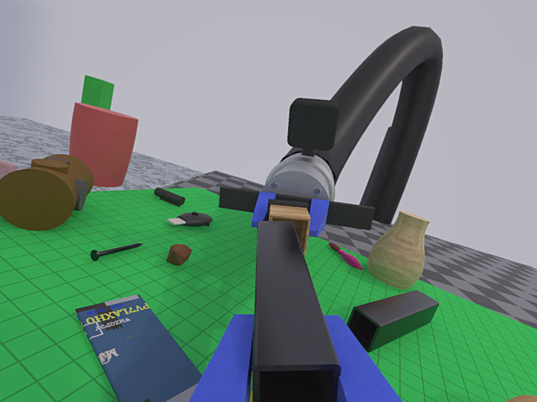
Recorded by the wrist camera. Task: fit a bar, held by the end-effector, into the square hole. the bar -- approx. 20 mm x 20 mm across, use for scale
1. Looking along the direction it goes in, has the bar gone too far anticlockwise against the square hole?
Yes
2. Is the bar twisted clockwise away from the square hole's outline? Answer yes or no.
No
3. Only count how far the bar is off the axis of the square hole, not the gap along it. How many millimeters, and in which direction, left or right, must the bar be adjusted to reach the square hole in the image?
7.6 mm, right
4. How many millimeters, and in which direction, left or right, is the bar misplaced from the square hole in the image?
7.6 mm, left
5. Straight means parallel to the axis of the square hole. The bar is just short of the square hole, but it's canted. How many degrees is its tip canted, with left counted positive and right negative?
+2°
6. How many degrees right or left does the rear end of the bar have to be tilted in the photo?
2° left.
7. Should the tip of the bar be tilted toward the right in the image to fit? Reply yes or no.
yes
